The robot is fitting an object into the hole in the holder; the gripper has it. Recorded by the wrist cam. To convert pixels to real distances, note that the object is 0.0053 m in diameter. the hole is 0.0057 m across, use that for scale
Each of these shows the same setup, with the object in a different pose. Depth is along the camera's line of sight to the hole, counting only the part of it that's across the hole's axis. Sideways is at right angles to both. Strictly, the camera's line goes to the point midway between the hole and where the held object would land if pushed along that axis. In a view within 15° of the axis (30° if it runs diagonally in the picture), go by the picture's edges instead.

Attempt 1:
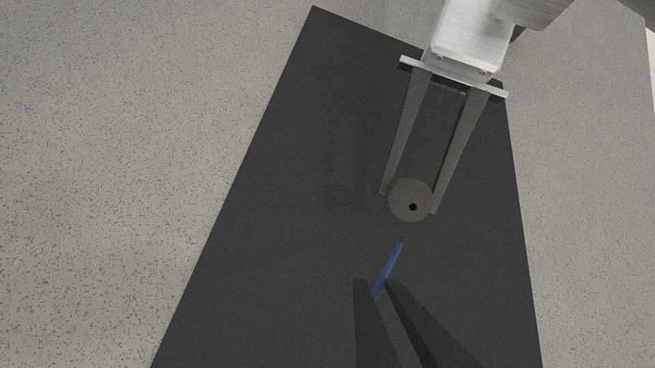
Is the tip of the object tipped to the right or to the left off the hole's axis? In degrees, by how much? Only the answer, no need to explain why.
right, 19 deg

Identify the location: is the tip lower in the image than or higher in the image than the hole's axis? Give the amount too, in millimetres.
lower, 24 mm

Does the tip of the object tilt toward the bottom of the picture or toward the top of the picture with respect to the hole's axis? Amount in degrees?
up, 9 deg

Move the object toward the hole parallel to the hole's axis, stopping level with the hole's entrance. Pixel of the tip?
(396, 240)

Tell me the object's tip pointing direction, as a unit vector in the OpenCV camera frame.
[0.43, -0.22, 0.88]

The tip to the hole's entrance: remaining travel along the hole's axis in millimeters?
Unclear from nearly end-on: about 9 to 30 mm. A side view would settle it.

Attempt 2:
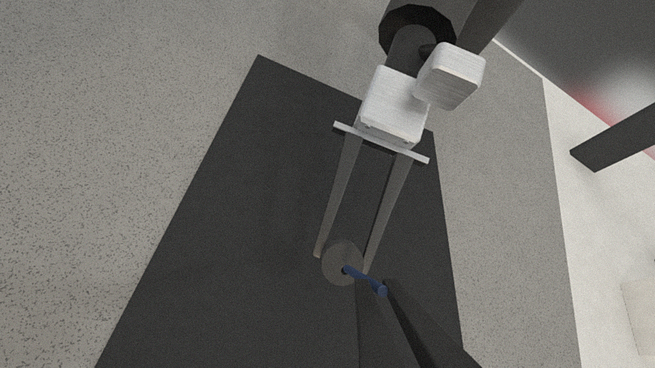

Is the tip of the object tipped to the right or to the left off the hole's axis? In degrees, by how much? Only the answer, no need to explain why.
left, 11 deg

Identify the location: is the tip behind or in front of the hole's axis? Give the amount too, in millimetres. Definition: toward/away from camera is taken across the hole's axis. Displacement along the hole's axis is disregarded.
in front, 4 mm

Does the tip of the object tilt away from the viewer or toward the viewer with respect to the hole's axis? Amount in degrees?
away, 3 deg

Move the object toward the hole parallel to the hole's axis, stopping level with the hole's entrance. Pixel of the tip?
(345, 264)

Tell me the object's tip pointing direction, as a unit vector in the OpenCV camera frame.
[-0.22, 0.13, 0.97]

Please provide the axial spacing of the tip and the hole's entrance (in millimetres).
11 mm

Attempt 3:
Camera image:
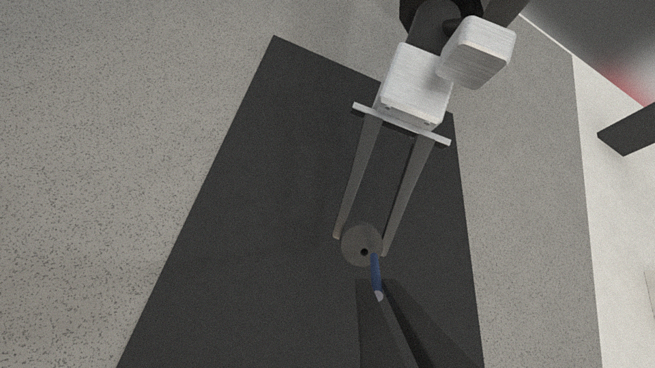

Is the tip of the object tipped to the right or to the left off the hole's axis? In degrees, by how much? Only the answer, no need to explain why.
right, 7 deg

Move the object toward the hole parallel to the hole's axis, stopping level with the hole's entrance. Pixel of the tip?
(371, 251)

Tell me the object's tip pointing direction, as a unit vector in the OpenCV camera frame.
[0.12, -0.04, 0.99]

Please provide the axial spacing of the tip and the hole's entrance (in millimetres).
11 mm

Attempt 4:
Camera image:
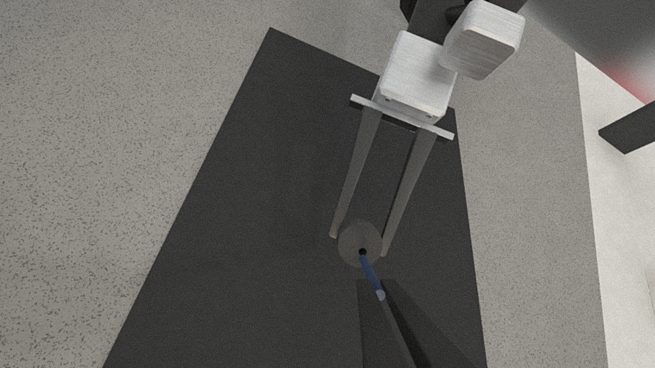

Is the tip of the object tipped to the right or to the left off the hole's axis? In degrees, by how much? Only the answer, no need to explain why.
left, 1 deg

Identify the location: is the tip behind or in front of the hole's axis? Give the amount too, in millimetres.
behind, 4 mm

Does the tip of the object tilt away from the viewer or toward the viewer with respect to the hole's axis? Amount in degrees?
away, 2 deg

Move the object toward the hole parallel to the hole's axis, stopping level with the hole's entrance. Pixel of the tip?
(362, 258)

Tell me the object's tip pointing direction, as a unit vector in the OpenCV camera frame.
[-0.02, -0.01, 1.00]

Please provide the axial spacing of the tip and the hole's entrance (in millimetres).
0 mm

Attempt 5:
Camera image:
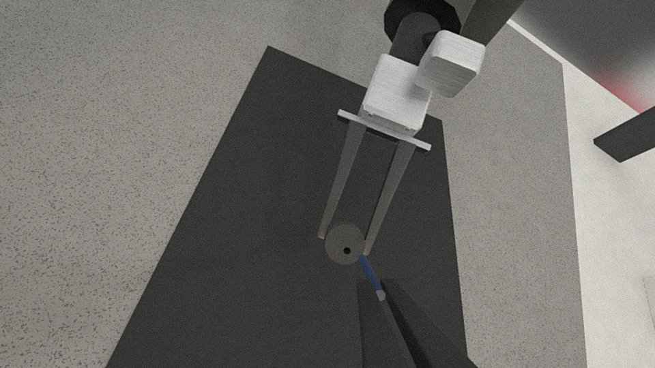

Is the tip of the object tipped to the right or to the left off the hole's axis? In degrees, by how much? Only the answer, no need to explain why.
left, 1 deg

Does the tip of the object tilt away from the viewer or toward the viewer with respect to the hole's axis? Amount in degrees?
0 deg

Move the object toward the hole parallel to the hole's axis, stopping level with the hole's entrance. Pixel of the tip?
(358, 250)

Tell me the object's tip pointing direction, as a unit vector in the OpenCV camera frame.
[-0.03, -0.01, 1.00]

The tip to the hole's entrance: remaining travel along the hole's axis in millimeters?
Unclear from nearly end-on: about 18 to 40 mm. A side view would settle it.

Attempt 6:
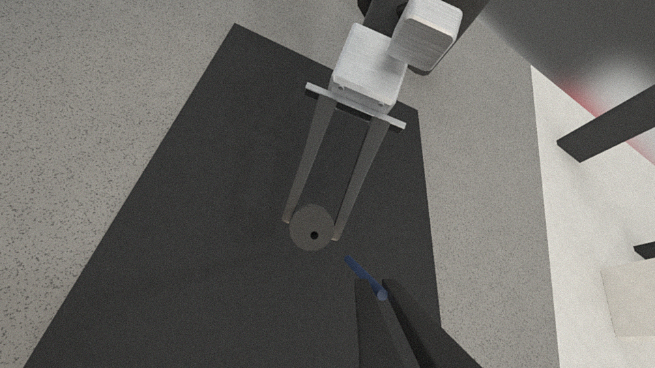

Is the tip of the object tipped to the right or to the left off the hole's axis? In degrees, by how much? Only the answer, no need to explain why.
left, 7 deg

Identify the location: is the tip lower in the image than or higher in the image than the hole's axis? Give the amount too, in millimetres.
lower, 16 mm

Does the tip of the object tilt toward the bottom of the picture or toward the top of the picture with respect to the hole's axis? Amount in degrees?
0 deg

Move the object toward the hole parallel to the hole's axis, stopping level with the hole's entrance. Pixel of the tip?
(346, 257)

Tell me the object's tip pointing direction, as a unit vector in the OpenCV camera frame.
[-0.21, 0.00, 0.98]

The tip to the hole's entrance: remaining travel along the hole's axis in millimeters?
Unclear from nearly end-on: about 0 to 20 mm. A side view would settle it.

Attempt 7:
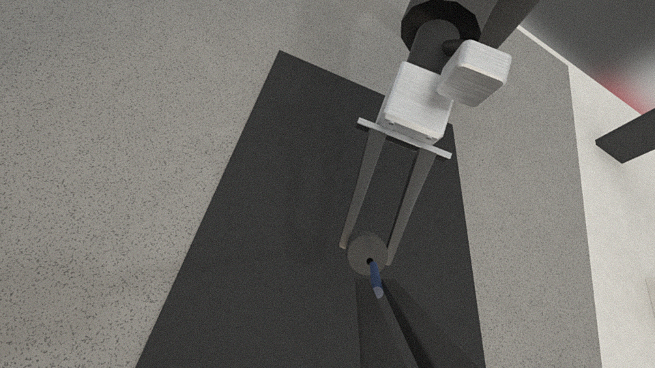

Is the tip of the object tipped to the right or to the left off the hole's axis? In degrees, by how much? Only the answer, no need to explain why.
right, 4 deg

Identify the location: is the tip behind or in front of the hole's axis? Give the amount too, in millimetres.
in front, 3 mm

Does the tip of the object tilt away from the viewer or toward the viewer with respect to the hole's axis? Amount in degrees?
away, 9 deg

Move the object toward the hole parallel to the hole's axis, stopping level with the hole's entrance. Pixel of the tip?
(369, 257)

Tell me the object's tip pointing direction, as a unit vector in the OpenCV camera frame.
[0.12, 0.09, 0.99]

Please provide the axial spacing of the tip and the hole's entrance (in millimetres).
21 mm

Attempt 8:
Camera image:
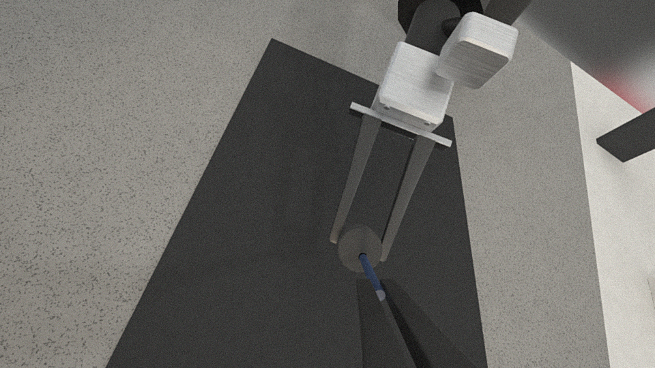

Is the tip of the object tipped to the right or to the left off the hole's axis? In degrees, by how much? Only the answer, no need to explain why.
0 deg

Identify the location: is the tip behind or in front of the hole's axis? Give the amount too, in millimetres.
0 mm

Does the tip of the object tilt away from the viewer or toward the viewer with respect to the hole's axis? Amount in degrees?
0 deg

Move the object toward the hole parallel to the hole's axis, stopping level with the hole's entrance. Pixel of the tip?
(362, 256)

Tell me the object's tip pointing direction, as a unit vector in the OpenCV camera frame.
[-0.01, -0.01, 1.00]

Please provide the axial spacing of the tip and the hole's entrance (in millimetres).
2 mm
